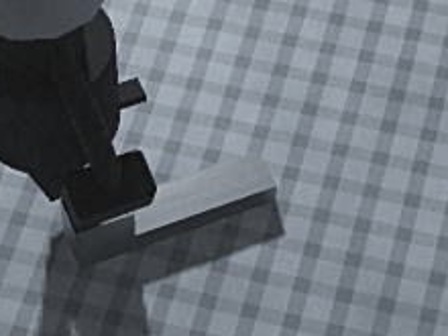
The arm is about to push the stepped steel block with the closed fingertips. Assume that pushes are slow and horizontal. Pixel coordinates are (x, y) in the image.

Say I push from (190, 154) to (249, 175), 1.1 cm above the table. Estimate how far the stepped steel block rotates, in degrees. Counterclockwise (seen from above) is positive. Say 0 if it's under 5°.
-12

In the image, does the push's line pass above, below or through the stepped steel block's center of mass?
Above it

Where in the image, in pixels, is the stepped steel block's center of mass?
(148, 211)

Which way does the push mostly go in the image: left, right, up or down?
right
